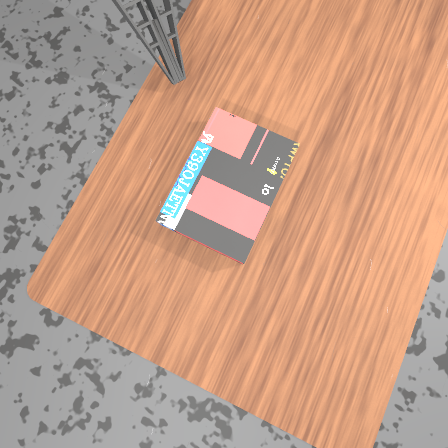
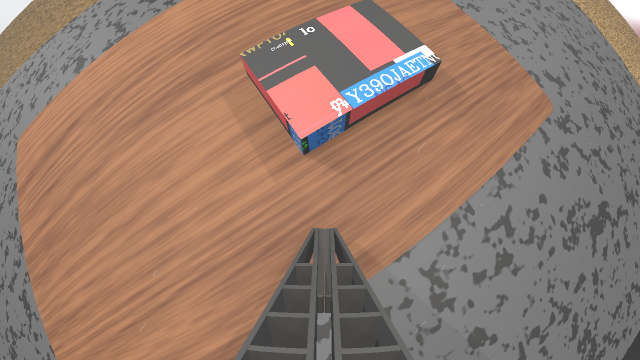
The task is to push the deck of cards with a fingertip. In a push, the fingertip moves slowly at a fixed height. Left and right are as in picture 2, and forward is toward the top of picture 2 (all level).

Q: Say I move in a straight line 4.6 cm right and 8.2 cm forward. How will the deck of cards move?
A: It slides, and turns counterclockwise by about 10° (seen from above).

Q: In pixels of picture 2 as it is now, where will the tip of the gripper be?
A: (406, 82)

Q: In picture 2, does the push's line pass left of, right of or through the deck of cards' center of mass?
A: Right of it
